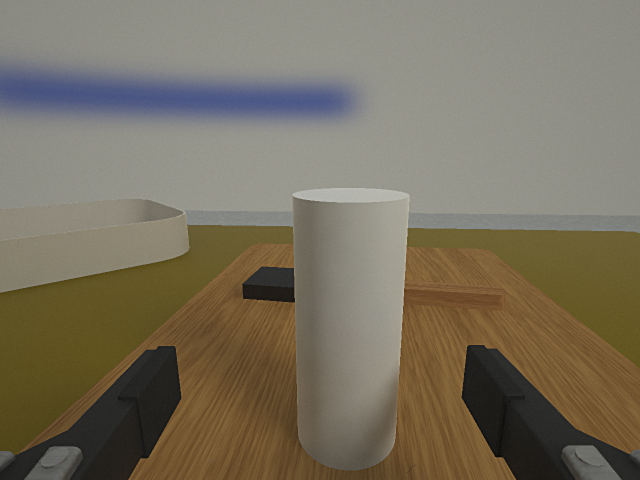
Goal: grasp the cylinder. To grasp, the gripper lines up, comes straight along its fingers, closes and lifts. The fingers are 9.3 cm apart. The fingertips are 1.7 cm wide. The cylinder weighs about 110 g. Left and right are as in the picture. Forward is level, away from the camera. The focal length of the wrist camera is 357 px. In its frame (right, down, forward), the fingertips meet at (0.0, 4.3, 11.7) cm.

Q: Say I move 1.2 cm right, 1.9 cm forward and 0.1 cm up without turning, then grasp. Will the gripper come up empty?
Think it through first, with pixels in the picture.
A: Open fingertips: (230, 338) and (477, 337)
Their height above the table: 4.2 cm
Way in: clear.
The fingers overlap it by 1.8 cm from their tips.
Width at the pads: 3.9 cm
Once gripped, the pads press on it about 5° from head-on.
Weight: about 110 g
Center of mass: (348, 321)
The pads can hold that.
Answer: No

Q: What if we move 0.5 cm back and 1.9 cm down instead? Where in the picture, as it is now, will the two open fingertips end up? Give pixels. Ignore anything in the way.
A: (179, 432) and (464, 432)

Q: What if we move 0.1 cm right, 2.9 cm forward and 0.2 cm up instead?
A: (207, 325) and (437, 325)
